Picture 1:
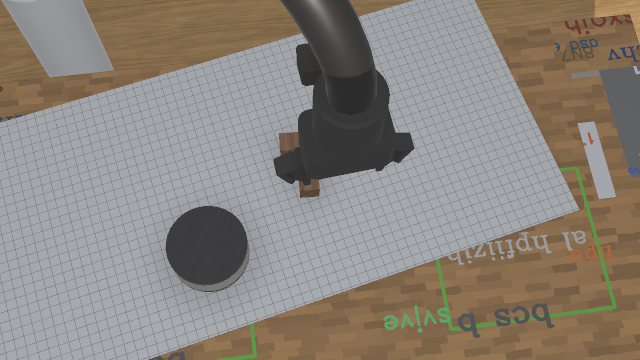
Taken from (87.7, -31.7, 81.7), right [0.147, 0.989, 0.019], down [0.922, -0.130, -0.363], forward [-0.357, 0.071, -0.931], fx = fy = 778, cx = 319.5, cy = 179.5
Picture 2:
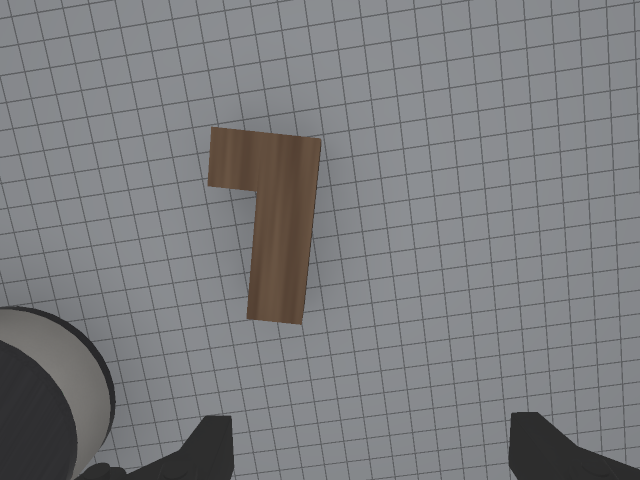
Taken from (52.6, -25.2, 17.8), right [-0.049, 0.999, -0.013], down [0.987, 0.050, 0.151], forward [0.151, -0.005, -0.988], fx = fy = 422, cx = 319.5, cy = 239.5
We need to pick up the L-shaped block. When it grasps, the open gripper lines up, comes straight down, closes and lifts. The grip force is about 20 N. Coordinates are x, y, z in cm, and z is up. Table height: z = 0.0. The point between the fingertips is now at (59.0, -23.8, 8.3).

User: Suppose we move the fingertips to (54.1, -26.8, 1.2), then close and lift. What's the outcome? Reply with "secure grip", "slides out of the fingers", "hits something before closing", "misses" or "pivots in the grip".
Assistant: secure grip

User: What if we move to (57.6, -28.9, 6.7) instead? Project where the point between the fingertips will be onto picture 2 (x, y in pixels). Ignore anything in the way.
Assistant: (183, 350)

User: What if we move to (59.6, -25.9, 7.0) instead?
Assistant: (287, 429)

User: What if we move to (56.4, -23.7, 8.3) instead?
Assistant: (382, 344)

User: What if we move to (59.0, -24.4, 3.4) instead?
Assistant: (339, 356)

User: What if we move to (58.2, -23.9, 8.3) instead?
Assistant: (370, 411)
